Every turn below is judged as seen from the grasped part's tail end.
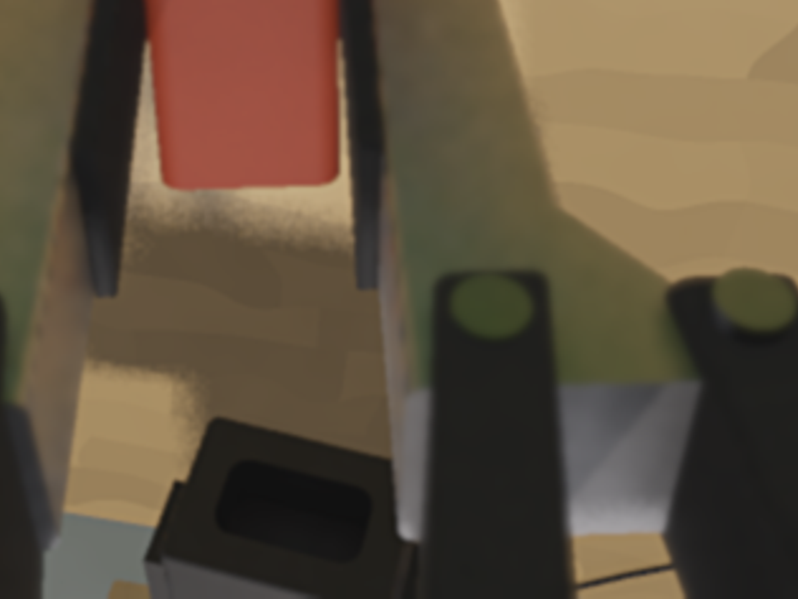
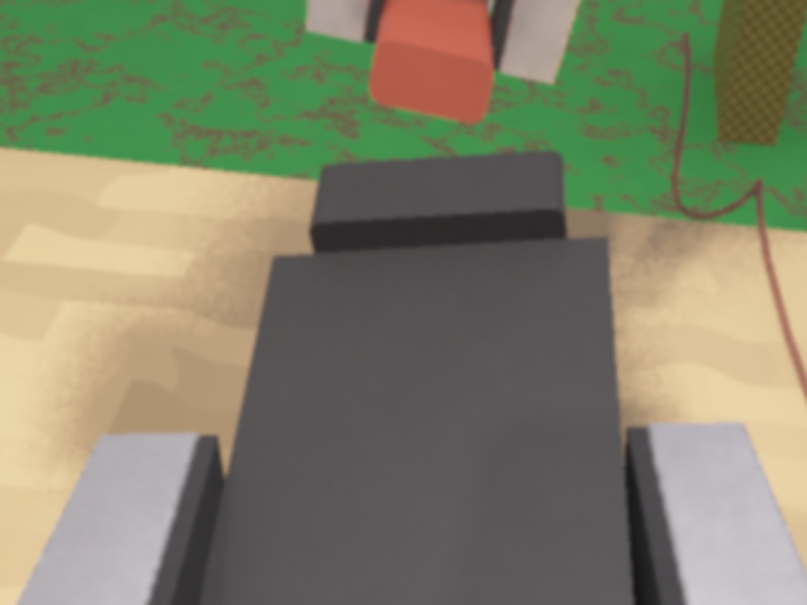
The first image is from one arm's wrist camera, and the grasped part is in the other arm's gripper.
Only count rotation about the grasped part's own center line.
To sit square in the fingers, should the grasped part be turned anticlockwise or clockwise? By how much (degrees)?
4.5° clockwise
